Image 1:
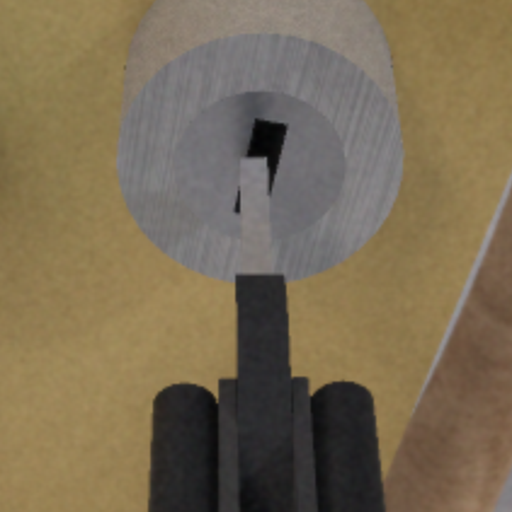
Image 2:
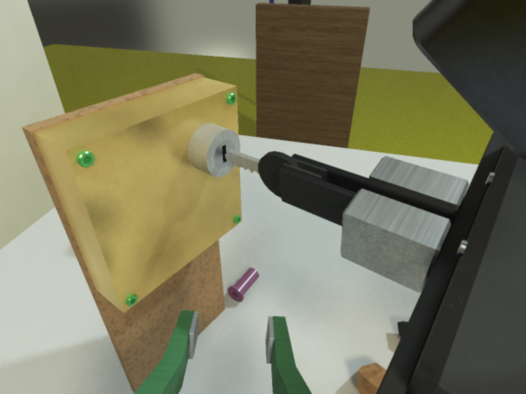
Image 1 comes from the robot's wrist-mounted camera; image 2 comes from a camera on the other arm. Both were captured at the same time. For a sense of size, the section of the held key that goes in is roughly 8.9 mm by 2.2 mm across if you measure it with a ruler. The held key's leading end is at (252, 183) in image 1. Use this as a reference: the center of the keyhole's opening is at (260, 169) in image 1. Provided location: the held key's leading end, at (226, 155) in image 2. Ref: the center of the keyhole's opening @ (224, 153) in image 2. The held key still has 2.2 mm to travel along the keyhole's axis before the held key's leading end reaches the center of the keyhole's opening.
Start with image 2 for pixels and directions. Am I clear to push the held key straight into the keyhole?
Not yet. Roll the held key 12 deg clockwise, as seen from its tail end. Shift the held key 0.5 mm to the far side. Then push it straight in.
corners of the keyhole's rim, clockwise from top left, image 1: (255, 118), (288, 124), (264, 217), (233, 212)
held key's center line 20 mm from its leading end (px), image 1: (257, 335)
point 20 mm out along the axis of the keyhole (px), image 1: (262, 317)
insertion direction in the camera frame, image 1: [0.00, -0.78, 0.63]
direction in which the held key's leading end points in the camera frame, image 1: [-0.02, -0.78, 0.62]
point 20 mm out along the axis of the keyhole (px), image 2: (255, 166)
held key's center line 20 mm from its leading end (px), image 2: (258, 167)
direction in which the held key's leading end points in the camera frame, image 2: [-0.81, -0.34, 0.48]
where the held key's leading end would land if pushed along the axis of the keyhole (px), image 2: (223, 154)
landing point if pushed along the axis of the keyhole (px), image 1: (252, 168)
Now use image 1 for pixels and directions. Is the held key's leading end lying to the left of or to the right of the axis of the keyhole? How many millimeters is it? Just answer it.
0.7 mm left
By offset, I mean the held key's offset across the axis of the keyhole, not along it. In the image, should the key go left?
No
